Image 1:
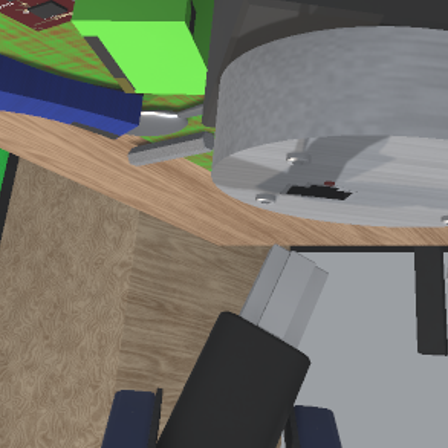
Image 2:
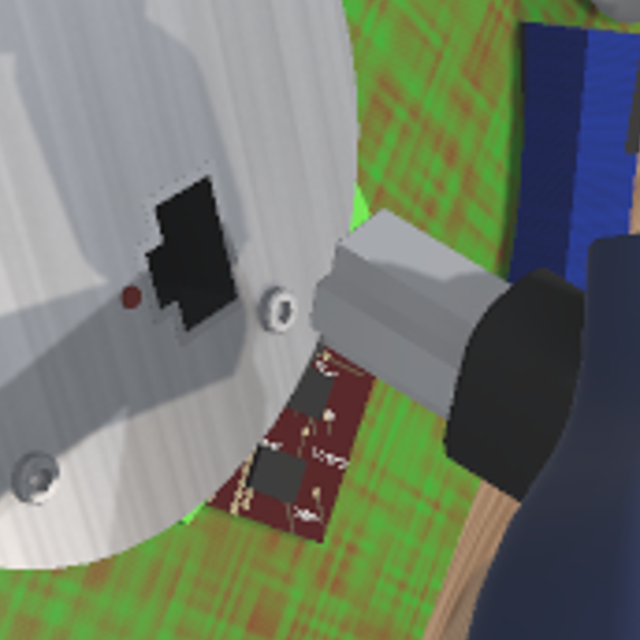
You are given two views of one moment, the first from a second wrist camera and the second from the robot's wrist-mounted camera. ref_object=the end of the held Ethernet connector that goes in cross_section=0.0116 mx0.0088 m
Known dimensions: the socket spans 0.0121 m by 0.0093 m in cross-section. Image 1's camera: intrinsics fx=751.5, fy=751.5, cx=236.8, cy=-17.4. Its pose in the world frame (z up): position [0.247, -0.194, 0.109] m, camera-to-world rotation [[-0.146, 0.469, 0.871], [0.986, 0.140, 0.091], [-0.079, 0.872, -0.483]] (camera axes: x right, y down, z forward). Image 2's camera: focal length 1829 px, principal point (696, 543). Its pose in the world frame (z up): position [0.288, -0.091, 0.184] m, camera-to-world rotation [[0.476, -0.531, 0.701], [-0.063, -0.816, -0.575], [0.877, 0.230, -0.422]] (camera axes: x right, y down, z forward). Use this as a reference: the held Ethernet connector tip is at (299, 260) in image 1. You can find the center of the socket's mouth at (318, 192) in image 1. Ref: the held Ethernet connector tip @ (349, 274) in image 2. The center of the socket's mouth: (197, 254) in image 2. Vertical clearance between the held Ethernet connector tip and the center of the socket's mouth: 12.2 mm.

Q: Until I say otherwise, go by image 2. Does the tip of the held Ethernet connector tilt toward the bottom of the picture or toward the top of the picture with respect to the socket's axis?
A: up
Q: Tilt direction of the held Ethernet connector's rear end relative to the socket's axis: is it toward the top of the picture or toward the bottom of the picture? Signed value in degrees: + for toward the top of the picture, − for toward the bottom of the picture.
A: -18
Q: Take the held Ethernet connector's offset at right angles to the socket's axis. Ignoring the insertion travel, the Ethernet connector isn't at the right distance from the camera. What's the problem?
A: It's too far from the camera.
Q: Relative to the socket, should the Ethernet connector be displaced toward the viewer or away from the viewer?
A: Toward the viewer
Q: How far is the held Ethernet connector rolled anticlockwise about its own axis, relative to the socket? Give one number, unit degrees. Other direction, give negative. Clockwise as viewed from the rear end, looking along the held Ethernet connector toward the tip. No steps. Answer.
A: 2
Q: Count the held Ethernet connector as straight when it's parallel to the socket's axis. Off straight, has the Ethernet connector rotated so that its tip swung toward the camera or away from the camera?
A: Toward the camera
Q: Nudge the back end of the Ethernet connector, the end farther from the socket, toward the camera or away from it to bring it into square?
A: Toward the camera
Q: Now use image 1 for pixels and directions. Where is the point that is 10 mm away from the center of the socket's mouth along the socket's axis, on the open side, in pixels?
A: (317, 245)
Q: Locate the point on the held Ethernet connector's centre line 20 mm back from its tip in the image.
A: (253, 361)
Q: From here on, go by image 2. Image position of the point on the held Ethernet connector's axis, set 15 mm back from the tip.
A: (491, 361)
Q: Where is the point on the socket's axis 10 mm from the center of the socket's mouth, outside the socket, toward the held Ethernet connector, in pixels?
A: (286, 273)
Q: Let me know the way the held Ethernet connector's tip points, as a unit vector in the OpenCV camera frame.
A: [-0.84, -0.52, 0.16]
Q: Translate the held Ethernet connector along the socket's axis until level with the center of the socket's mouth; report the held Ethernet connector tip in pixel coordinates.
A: (242, 252)
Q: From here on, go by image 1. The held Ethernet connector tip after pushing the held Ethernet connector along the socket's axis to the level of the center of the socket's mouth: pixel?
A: (301, 197)
